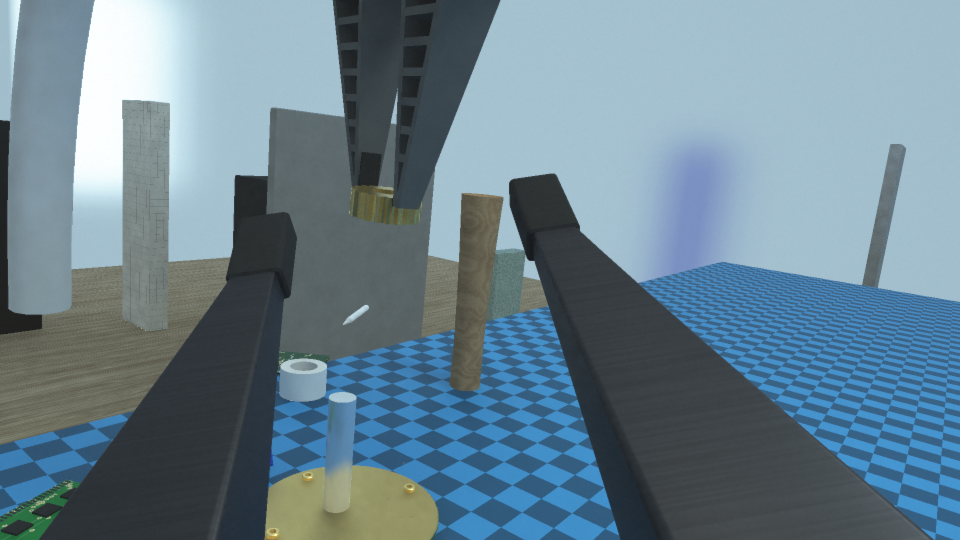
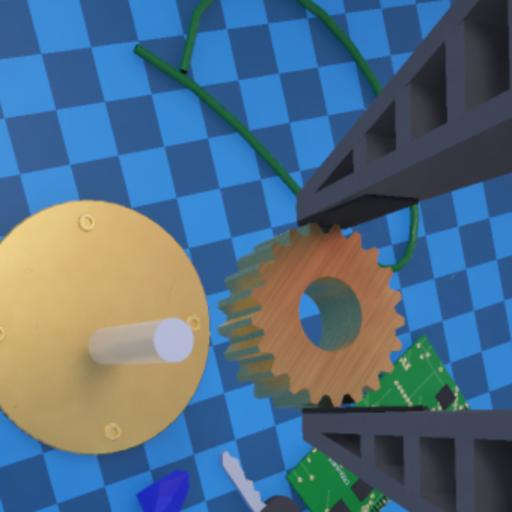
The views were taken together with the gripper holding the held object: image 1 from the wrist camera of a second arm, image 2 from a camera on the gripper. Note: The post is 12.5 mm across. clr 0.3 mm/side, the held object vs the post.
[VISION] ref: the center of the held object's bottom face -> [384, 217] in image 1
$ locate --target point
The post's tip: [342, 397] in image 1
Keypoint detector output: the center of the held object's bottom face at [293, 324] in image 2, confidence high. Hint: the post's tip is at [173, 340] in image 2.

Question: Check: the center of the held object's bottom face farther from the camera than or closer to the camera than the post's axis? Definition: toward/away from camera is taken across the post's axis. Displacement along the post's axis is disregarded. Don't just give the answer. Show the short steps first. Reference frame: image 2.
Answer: Image 2: leading end at [293, 324], post at [173, 340]
Image 1: leading end at [384, 217], post at [342, 397]
Let g be the gap along the axis, d the offset away from image 2's camera, and s the offset downward in image 2
s ≈ -0.9 mm
In image 2 it looks 22.1 mm out along the axis: 0.44 g + 0.9 d = 22.1
In image 1 it looks 79.6 mm out along the axis: 0.92 g - 0.2 d + 0.32 s = 79.6
Solving: g = 83.3 mm, d = -16.2 mm
So: closer
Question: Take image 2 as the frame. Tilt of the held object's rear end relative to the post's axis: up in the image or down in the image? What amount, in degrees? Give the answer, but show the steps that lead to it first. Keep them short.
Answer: Leading end at [293, 324]
10 mm back along its center line: [325, 315]
If it were straight, that would be at [325, 321]
The difference has a component of 5.5 px up in the image
At about 5.81 px/mm, that's 5.5 / 5.81 = 0.9 mm
Its rear end leans asin(0.9 / 10) = 5° that way, so its leading end points down in the image
So: 5 deg up
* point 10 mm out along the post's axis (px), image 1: [343, 376]
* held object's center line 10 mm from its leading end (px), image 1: [387, 195]
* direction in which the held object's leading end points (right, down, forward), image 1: [-0.15, 0.96, 0.24]
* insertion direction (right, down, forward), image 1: [-0.09, 0.98, 0.17]
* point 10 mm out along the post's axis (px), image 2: [189, 338]
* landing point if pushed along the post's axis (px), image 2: [122, 341]
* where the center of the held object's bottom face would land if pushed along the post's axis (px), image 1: [372, 391]
